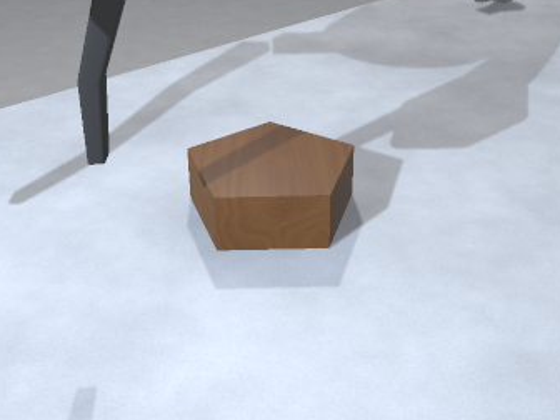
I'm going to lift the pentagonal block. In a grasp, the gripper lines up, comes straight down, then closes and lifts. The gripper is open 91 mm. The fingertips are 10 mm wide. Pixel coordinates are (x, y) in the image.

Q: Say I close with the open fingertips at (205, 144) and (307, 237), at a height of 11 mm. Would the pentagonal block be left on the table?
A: No.
